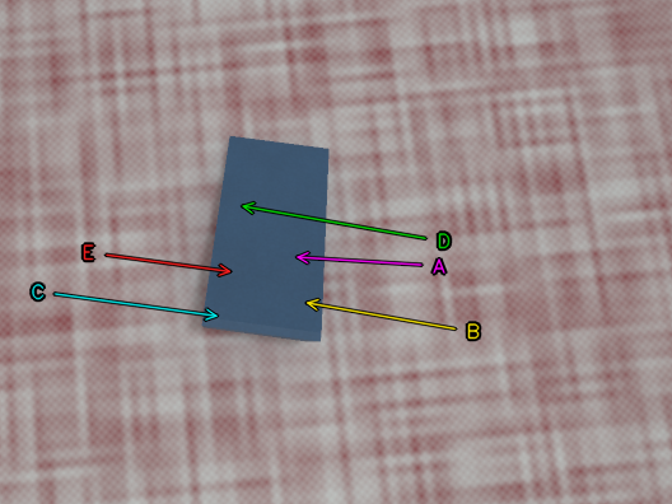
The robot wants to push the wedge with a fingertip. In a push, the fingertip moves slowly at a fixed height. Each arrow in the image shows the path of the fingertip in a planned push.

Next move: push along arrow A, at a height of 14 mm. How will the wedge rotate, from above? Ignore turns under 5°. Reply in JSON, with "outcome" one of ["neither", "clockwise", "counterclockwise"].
{"outcome": "neither"}
